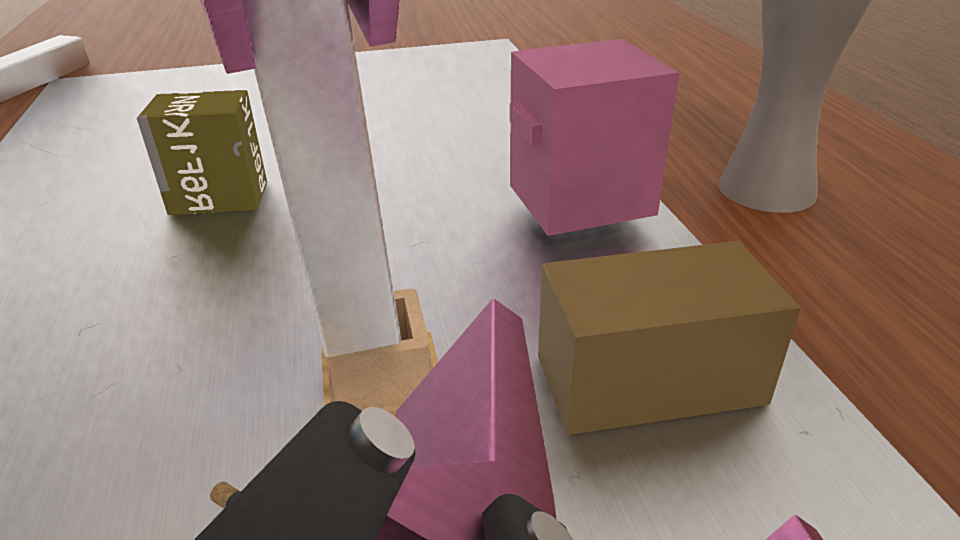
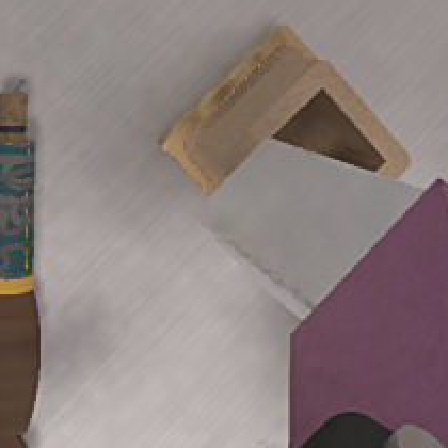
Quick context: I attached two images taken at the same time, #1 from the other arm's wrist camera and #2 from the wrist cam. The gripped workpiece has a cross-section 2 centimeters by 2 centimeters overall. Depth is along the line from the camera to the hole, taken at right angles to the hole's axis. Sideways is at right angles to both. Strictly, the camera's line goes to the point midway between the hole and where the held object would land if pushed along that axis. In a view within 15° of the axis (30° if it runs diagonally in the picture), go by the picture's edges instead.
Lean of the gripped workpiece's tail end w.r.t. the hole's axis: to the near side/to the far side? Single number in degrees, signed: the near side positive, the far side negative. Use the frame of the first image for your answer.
0
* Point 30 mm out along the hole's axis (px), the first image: [363, 237]
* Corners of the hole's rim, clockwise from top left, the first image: [338, 307], [404, 297], [413, 338], [342, 349]
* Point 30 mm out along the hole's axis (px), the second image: [382, 186]
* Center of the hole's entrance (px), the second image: [319, 160]
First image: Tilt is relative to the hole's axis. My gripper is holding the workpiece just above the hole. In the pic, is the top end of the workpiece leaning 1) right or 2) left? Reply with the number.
2
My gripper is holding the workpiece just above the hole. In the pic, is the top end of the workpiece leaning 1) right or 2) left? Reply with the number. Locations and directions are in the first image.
2
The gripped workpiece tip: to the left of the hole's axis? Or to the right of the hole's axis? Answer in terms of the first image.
Left
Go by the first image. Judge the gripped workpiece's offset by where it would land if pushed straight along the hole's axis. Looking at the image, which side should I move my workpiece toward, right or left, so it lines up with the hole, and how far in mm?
Right, 4 mm
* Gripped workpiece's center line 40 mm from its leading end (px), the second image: [346, 258]
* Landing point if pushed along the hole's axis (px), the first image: [364, 358]
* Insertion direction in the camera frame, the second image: [-0.31, -0.03, 0.95]
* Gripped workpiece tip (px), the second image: [267, 212]
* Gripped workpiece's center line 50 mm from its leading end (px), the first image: [326, 158]
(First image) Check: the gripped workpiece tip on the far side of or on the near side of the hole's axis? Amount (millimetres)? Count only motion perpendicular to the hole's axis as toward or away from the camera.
Near side, 15 mm
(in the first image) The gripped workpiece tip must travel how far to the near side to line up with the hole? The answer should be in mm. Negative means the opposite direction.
-15
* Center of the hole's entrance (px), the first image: [374, 322]
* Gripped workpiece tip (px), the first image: [360, 326]
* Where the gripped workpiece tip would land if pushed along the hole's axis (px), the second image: [249, 201]
